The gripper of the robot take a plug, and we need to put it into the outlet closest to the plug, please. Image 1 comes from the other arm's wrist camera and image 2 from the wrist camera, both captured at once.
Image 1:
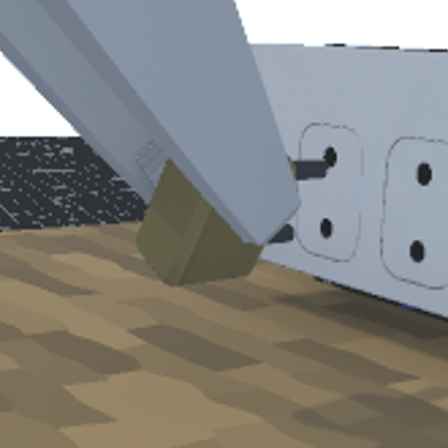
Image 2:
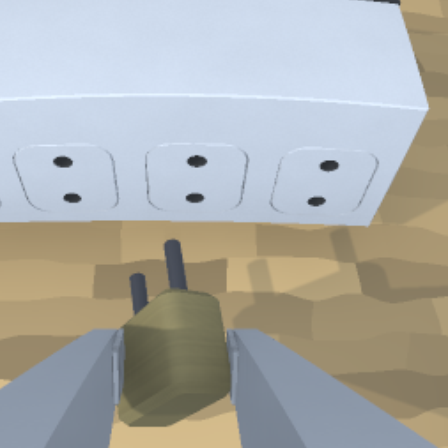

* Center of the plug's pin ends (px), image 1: (305, 201)
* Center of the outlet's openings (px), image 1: (420, 213)
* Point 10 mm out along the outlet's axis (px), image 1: (390, 215)
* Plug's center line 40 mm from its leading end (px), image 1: (177, 211)
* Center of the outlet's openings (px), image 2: (195, 180)
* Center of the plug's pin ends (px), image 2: (153, 259)
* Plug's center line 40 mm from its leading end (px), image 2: (173, 403)
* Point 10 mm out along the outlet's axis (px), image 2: (196, 209)
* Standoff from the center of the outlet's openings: 27.6 mm
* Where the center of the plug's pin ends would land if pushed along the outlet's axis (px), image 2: (156, 175)
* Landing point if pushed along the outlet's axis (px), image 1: (391, 196)

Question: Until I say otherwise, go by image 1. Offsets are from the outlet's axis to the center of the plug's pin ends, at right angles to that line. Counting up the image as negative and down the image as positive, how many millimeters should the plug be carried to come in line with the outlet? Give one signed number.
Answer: +4.6 mm

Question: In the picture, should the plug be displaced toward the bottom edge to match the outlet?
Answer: Yes

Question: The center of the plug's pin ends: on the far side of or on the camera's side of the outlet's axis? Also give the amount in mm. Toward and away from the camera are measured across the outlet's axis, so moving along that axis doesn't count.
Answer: Far side, 10.8 mm

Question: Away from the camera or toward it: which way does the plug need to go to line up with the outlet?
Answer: toward

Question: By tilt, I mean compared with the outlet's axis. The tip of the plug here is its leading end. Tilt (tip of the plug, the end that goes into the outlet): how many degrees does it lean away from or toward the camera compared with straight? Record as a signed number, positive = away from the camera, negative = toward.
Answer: 8°

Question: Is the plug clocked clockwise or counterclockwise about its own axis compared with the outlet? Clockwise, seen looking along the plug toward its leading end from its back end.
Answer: Clockwise

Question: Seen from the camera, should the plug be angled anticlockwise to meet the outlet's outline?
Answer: Yes

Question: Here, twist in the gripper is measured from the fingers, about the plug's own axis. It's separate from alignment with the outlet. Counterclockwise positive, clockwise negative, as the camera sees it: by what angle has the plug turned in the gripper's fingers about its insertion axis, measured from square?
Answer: -31°

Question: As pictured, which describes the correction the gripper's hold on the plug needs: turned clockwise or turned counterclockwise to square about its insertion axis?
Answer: It needs to be turned counterclockwise.

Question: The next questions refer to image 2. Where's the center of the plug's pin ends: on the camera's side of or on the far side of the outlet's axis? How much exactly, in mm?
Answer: Camera's side, 2.5 mm

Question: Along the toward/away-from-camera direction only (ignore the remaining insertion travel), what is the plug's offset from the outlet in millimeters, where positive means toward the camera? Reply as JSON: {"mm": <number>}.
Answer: {"mm": 2.5}
